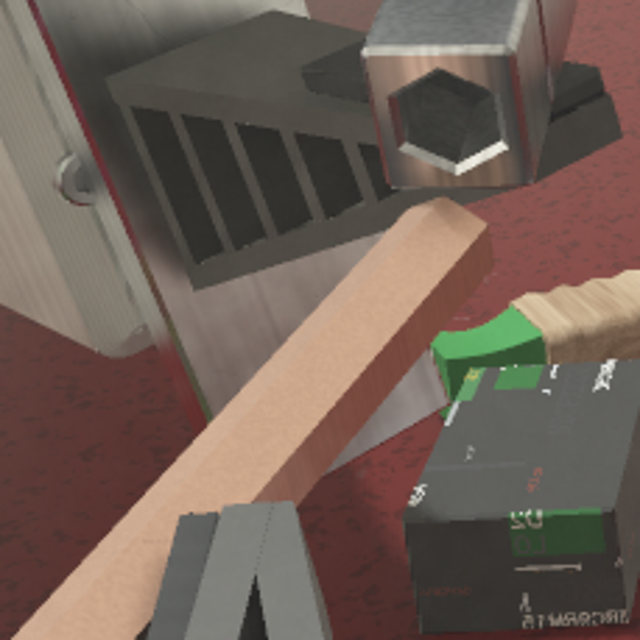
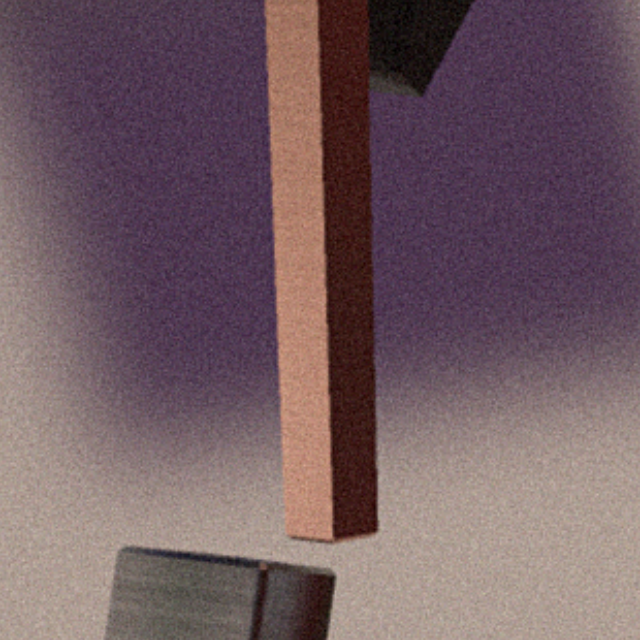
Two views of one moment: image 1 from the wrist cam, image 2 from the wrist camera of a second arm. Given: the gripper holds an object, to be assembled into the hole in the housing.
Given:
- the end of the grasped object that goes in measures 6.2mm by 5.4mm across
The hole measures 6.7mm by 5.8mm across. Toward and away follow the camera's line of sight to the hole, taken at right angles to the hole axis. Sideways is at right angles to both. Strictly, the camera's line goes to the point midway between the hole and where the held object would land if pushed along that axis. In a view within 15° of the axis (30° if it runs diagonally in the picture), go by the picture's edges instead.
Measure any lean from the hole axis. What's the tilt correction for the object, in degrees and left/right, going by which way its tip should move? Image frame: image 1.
17° left

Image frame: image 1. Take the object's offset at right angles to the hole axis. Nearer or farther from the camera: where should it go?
nearer

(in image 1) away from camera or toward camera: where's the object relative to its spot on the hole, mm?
away from camera, 6.2 mm
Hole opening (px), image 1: [448, 122]
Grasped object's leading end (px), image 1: [454, 234]
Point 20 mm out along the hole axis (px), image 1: [380, 331]
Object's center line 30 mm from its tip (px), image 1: [156, 575]
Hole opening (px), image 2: [232, 557]
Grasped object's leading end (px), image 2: [332, 532]
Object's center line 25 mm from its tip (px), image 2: [320, 120]
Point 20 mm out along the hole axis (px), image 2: [277, 249]
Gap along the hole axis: 2.4 mm
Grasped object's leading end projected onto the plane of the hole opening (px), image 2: [327, 569]
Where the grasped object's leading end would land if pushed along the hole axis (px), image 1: [461, 211]

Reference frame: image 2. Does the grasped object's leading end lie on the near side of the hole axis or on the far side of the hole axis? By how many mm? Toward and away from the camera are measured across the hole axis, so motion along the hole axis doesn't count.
Near side, 3.4 mm

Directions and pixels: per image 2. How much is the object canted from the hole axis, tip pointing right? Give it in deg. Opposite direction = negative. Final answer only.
+9

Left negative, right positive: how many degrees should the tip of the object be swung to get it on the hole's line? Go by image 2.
-9°
